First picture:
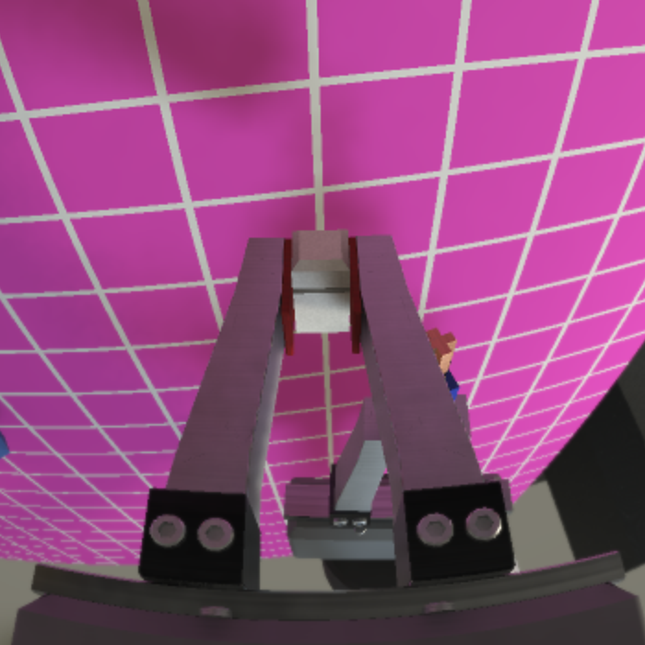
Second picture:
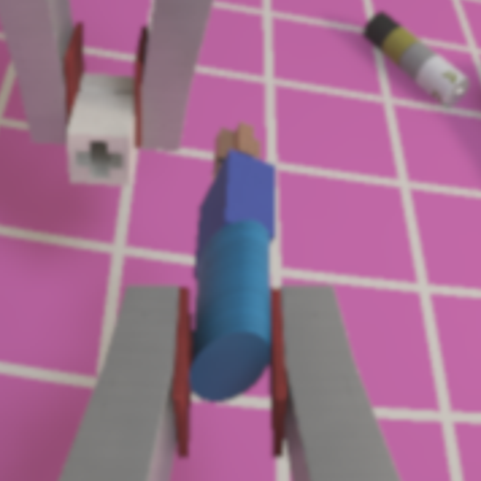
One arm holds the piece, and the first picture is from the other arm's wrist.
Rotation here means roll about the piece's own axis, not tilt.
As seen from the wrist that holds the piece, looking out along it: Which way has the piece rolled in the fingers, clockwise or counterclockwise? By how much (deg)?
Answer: clockwise, 23°
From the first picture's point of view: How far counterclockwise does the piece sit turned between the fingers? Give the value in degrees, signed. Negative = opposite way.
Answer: 23
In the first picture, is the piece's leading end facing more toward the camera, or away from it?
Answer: toward
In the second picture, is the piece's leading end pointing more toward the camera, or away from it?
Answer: away
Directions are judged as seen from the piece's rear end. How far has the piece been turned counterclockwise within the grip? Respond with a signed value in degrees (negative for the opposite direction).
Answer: -23
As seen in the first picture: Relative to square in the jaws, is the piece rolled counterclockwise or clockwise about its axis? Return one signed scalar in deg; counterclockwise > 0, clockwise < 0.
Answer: 23
